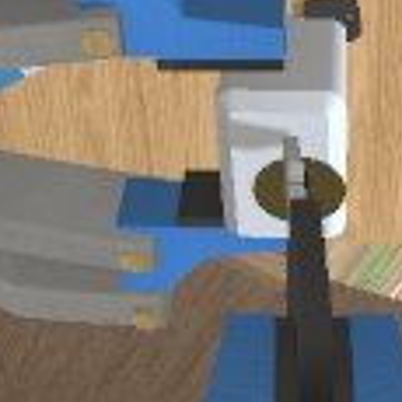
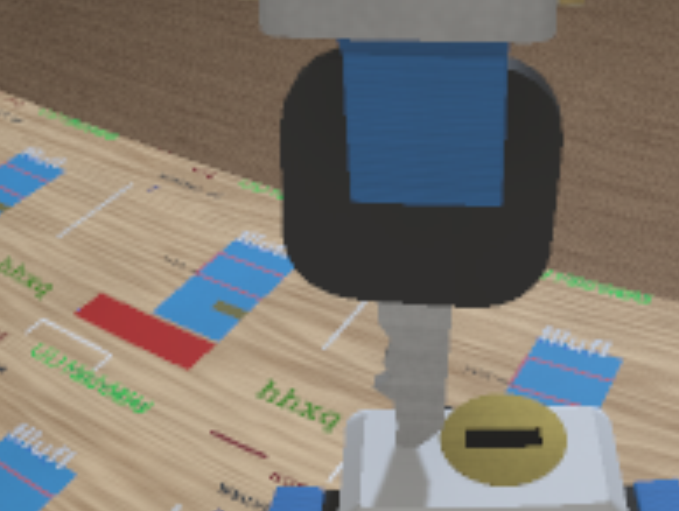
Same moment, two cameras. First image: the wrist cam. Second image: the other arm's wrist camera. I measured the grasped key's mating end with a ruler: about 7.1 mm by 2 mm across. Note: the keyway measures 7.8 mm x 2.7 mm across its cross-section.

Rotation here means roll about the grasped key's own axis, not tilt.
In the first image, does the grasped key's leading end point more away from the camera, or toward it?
away
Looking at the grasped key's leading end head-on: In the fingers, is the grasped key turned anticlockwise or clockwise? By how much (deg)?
0°
